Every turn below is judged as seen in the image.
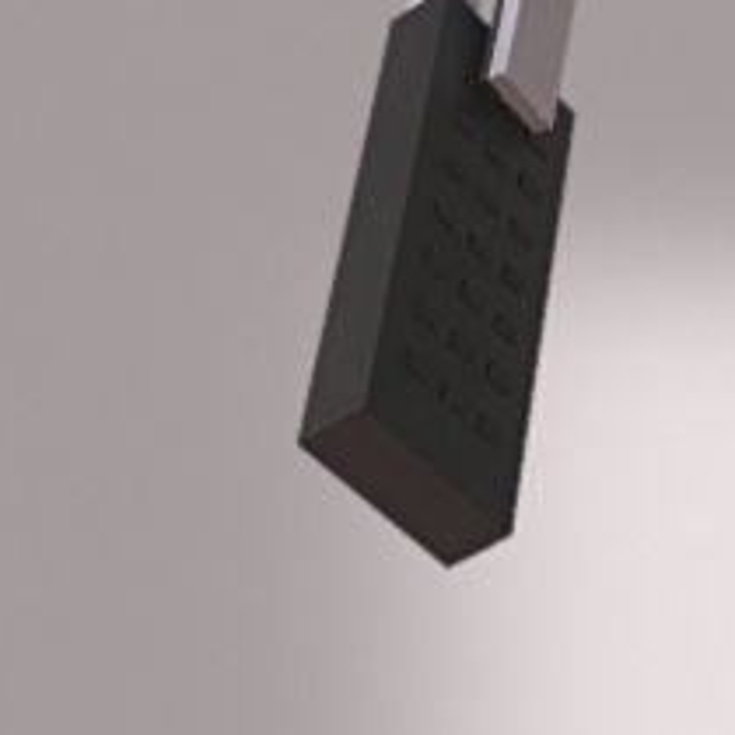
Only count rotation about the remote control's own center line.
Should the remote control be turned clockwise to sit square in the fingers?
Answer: yes
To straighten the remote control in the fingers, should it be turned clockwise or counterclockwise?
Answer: clockwise
